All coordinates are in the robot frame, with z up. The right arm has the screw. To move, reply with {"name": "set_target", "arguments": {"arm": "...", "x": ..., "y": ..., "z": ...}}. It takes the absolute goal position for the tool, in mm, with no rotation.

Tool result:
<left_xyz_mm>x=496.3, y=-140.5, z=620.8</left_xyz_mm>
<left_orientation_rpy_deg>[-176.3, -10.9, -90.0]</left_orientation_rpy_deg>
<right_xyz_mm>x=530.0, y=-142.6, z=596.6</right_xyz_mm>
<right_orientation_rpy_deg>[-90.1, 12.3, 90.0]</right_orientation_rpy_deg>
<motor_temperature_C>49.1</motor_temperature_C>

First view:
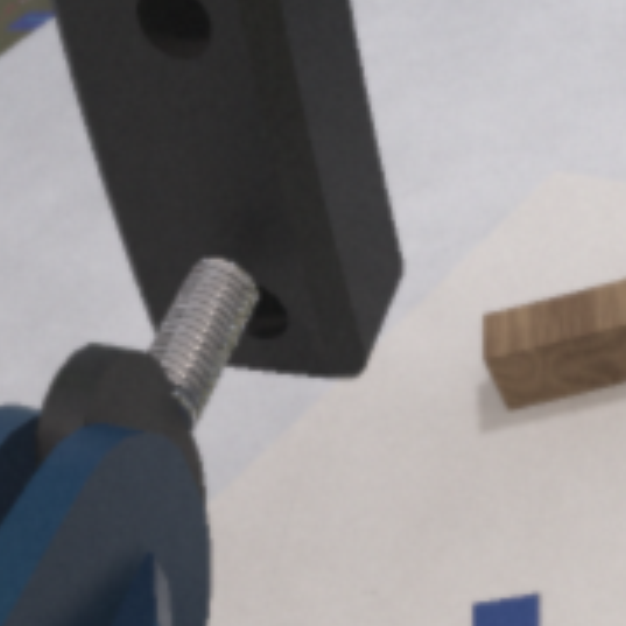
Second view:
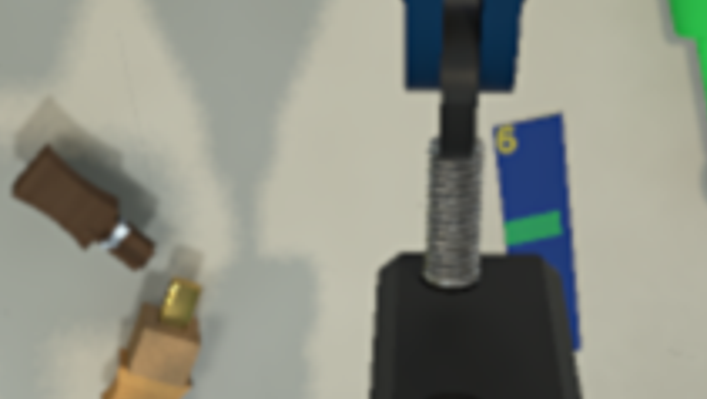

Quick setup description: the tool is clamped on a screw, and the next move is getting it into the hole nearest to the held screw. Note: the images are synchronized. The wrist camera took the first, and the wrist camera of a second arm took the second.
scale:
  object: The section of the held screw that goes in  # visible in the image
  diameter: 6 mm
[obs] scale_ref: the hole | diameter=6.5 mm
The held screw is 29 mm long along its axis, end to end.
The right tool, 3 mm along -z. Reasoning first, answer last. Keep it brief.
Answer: Now at x=530.0, y=-142.6, z=596.6
Move by x=0.0, y=0.0, z=-3.0
x: 530.0 + 0.0 = 530.0
y: -142.6 + 0.0 = -142.6
z: 596.6 - 3.0 = 593.6
Answer: {"name": "set_target", "arguments": {"arm": "right", "x": 530.0, "y": -142.6, "z": 593.6}}
